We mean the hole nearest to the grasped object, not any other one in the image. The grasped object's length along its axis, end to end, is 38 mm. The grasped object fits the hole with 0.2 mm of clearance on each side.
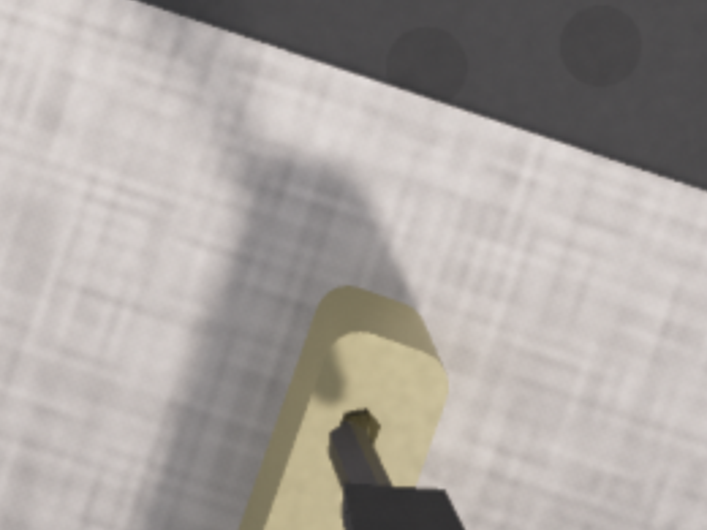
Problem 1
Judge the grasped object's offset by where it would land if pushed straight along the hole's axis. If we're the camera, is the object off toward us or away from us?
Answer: toward us
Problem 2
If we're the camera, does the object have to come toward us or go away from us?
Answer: away from us
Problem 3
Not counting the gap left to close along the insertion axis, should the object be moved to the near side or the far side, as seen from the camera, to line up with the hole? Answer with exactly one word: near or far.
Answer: far
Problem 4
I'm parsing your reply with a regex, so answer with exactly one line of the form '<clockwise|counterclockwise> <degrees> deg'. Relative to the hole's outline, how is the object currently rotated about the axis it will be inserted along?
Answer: counterclockwise 16 deg
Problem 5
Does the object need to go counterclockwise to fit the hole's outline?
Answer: No
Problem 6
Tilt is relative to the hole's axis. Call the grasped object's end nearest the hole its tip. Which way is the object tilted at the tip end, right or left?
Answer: Left
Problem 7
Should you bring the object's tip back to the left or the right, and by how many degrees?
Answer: The right, 9°
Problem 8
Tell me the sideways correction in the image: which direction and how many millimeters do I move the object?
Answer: Right, 2.8 mm
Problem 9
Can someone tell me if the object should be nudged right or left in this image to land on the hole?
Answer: It should be nudged right.
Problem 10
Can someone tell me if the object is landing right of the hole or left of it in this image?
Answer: It's landing left of it.
